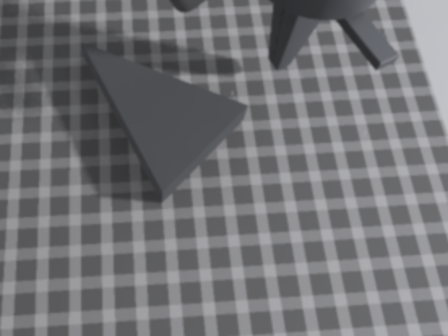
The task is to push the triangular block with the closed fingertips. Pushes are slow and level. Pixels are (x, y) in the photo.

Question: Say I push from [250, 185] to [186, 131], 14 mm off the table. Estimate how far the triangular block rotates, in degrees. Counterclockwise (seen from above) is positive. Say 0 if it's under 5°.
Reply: 0
